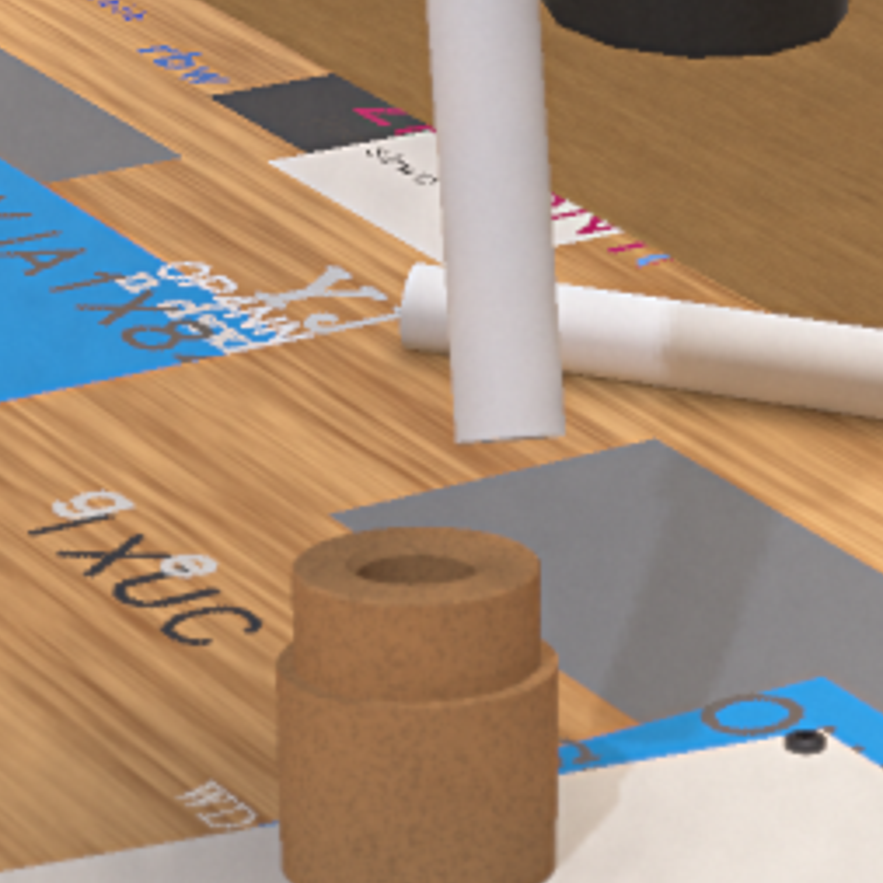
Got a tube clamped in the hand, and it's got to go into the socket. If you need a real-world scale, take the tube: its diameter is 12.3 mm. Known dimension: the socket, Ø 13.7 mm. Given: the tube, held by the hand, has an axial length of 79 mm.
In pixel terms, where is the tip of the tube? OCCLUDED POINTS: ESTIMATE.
[510, 439]
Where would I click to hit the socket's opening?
[416, 563]
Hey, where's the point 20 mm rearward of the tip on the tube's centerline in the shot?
[499, 256]
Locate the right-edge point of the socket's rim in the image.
[476, 562]
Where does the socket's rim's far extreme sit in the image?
[416, 544]
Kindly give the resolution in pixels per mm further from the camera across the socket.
2.7
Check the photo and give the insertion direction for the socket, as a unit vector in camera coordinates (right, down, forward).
[0.02, 0.89, 0.46]
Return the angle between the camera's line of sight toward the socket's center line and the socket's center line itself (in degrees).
72
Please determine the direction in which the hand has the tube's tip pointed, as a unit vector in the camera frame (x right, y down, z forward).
[0.07, 0.99, 0.14]
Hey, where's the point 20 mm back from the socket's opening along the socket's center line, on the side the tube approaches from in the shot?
[414, 390]
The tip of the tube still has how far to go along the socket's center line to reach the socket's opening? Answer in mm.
14.6 mm
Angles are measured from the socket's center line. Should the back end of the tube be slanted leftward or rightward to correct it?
It should be slanted rightward.
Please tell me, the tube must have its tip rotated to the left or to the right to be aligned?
To the left.
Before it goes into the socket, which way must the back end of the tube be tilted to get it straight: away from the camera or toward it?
The back end must be tilted 19° toward the camera.
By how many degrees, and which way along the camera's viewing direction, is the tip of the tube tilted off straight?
19° toward the camera
